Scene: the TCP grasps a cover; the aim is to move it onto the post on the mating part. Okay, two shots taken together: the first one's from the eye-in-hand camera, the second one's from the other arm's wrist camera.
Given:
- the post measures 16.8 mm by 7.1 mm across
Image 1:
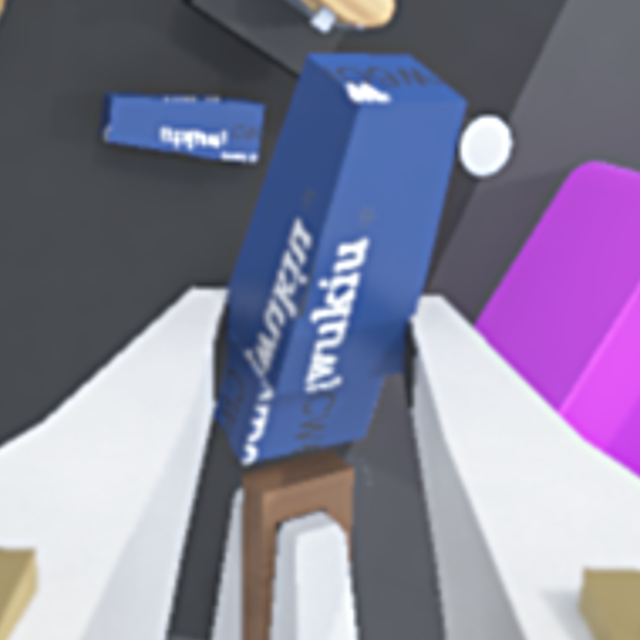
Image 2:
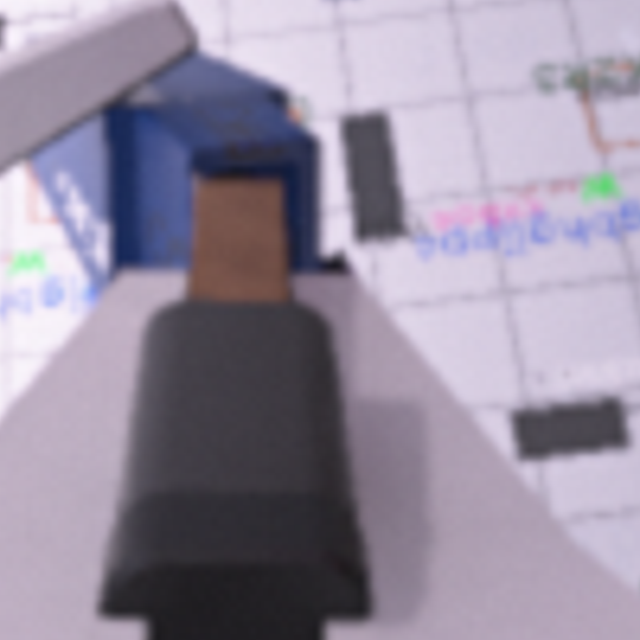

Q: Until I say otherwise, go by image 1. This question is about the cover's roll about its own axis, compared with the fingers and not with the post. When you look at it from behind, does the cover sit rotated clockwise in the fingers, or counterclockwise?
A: counterclockwise
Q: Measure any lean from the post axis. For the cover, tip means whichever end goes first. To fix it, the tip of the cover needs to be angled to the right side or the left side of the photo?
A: It needs to be angled to the right side.
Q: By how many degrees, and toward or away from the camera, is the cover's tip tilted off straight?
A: 15.7 degrees, away from the camera.
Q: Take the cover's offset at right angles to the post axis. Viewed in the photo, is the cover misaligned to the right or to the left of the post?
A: Left
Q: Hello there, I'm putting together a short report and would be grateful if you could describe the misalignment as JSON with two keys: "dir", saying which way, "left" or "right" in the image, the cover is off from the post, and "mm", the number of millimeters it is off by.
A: {"dir": "left", "mm": 1.9}
